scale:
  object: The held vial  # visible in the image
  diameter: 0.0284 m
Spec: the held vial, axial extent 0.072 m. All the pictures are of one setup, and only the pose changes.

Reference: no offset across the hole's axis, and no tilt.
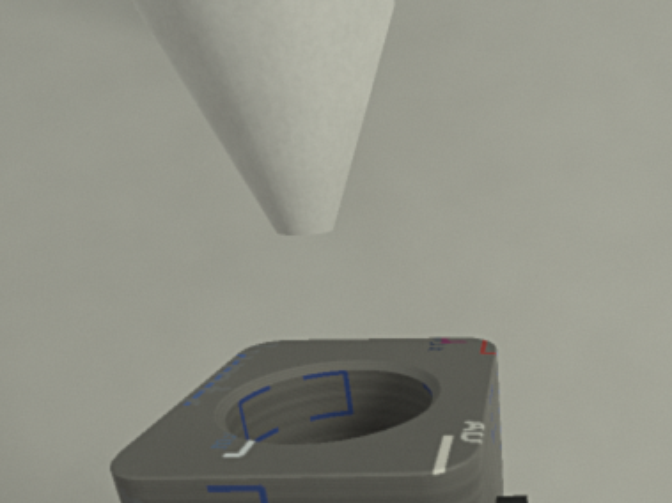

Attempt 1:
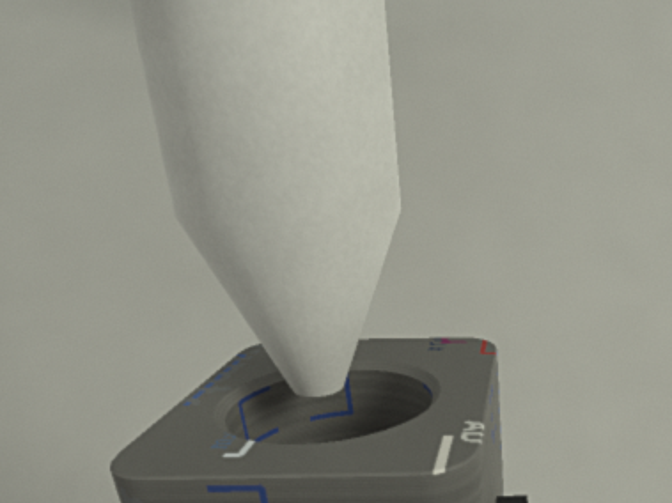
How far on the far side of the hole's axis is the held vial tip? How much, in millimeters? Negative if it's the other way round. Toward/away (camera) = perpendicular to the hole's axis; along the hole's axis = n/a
3.5
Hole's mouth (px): (331, 396)
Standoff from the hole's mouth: 0.2 mm

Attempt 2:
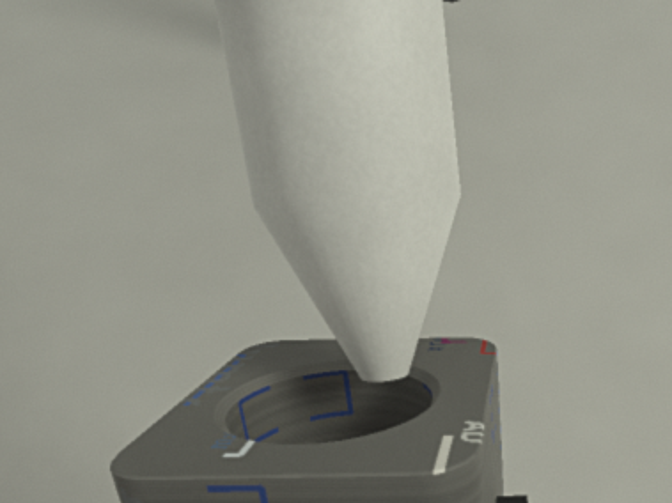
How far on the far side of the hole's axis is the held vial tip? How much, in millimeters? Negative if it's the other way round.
4.0
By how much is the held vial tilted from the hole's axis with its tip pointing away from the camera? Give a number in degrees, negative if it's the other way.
-7
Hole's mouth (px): (331, 396)
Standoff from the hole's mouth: 0.8 mm
